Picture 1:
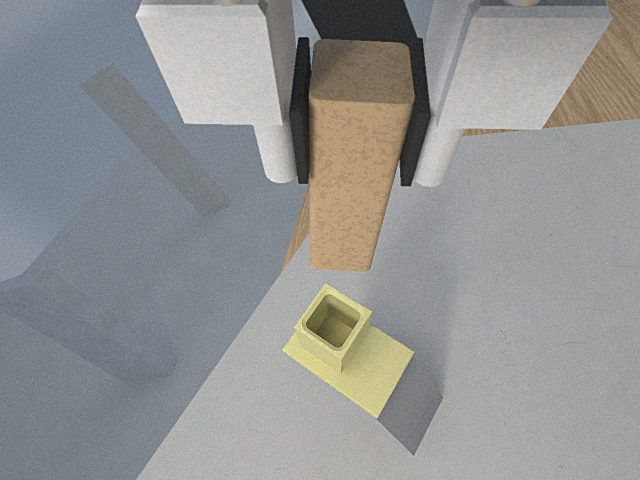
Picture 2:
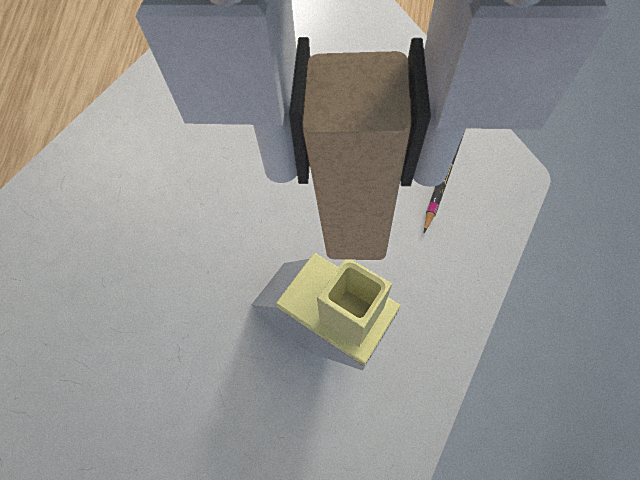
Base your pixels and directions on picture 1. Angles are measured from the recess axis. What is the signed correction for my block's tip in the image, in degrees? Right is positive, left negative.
3°
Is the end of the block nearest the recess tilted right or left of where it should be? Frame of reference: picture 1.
left
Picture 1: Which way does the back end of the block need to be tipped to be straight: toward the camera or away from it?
The back end needs to be tipped toward the camera.
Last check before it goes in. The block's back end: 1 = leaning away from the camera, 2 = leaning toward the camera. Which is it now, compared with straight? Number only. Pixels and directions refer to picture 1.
1
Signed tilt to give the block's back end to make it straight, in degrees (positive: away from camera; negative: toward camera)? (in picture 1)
-4°
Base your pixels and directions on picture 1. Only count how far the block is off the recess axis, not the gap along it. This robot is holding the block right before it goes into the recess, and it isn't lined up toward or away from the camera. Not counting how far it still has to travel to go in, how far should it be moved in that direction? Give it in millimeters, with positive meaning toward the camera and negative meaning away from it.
+5.0 mm
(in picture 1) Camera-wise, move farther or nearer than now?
Nearer
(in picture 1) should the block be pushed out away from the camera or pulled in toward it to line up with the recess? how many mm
pulled in toward the camera, 5.0 mm
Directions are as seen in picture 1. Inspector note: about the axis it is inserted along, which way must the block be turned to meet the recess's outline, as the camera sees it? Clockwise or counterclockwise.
clockwise
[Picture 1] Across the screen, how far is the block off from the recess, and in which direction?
2.7 mm to the right
